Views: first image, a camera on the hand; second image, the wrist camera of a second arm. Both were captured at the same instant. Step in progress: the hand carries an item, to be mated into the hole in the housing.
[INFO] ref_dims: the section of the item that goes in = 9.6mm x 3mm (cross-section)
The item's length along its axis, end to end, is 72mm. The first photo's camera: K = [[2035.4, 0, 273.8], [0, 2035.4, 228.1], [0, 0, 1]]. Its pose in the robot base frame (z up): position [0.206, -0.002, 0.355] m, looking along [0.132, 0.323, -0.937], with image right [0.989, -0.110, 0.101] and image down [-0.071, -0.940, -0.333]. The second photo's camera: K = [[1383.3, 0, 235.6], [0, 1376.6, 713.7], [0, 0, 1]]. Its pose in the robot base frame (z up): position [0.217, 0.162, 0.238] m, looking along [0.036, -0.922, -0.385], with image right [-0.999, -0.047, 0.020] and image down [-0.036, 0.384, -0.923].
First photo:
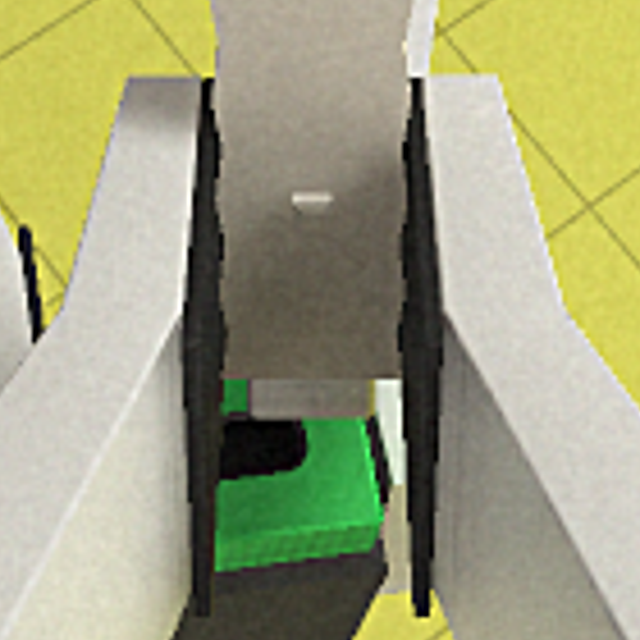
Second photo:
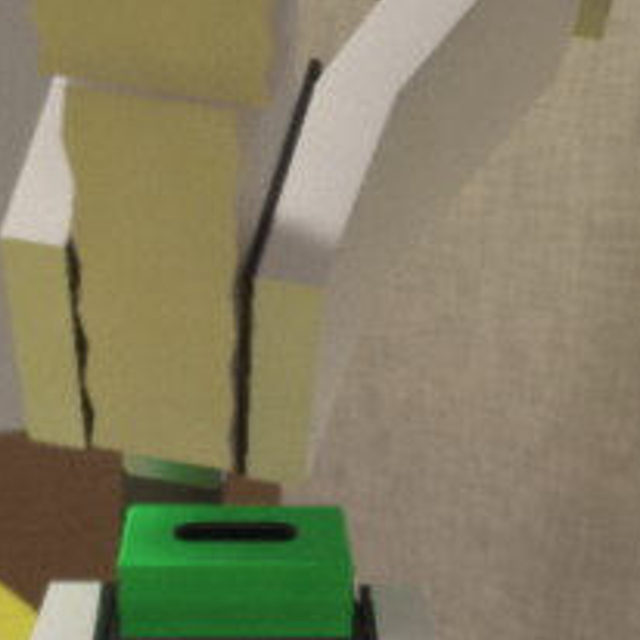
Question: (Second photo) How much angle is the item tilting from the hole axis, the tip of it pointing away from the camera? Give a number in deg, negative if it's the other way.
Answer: 29

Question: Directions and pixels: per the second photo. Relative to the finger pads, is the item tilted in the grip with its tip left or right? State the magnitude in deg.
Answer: 0°

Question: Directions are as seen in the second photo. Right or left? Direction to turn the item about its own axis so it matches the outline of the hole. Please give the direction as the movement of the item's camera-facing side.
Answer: Right
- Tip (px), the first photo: (312, 406)
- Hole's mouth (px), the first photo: (229, 446)
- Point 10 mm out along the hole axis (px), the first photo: (241, 398)
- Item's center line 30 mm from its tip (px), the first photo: (311, 59)
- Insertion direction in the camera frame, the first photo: [-0.10, 0.44, 0.89]
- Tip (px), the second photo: (175, 470)
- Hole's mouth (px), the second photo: (236, 531)
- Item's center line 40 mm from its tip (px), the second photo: (164, 76)
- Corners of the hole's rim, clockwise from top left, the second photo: (179, 523), (292, 523), (294, 540), (178, 540)
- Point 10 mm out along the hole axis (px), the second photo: (236, 430)
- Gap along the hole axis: 6.2 mm
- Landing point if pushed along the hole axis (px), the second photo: (176, 532)
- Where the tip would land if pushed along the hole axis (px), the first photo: (302, 435)
